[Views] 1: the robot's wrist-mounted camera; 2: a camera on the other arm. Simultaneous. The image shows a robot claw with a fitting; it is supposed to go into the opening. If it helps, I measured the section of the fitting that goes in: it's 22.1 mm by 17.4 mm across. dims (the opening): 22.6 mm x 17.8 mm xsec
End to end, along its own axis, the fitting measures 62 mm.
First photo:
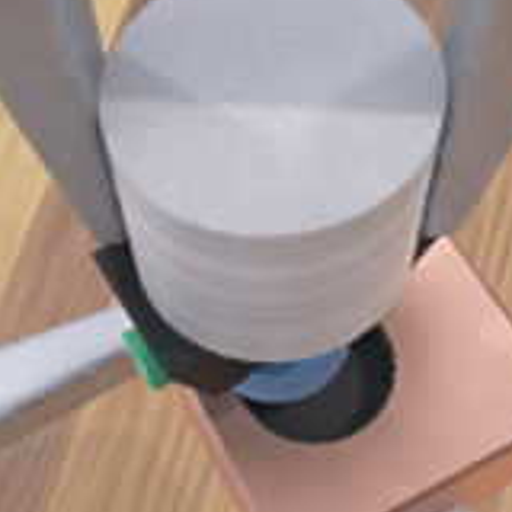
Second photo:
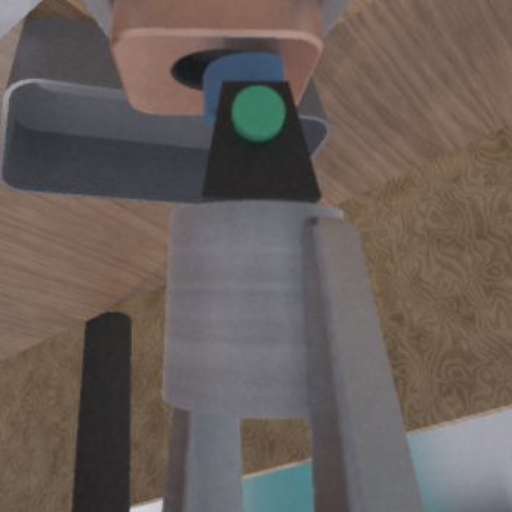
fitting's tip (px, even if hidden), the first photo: x=275, y=336
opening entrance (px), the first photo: x=314, y=365
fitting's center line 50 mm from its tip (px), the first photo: x=272, y=153
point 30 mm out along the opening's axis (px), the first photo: x=312, y=278
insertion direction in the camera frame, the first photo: [0.08, 0.46, 0.88]
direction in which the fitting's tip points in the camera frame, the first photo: [0.05, 0.47, 0.88]
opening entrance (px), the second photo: x=222, y=72
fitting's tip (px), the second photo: x=251, y=71
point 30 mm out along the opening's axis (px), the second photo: x=222, y=203
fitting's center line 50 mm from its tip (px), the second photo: x=258, y=317
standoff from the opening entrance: 1 mm
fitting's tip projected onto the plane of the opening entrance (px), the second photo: x=251, y=68
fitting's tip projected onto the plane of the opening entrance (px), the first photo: x=276, y=338

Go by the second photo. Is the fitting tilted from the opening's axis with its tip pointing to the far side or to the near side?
near side

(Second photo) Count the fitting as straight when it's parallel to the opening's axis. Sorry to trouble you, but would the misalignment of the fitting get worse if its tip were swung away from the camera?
No

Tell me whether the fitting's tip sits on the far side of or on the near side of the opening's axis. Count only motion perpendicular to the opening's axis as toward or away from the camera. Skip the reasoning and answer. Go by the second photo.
near side

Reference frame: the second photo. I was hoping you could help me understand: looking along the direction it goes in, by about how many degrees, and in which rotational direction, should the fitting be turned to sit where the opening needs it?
3° clockwise

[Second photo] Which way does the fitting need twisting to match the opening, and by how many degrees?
Clockwise, 3°

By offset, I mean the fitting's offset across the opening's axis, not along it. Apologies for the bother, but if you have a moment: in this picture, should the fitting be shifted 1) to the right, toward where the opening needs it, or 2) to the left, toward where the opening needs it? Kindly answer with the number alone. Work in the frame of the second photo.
2

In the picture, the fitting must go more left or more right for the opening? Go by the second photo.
More left

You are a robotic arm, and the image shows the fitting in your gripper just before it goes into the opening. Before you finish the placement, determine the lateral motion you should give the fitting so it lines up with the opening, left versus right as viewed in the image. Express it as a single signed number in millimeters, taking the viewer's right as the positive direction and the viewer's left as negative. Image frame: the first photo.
+5 mm
